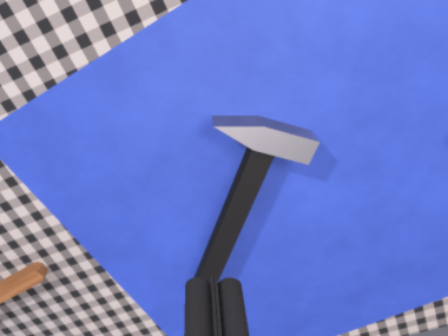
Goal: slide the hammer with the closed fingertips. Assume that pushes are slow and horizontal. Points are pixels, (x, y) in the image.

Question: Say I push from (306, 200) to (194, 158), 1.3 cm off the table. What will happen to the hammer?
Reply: It slides, and turns clockwise by about 65° (seen from above).
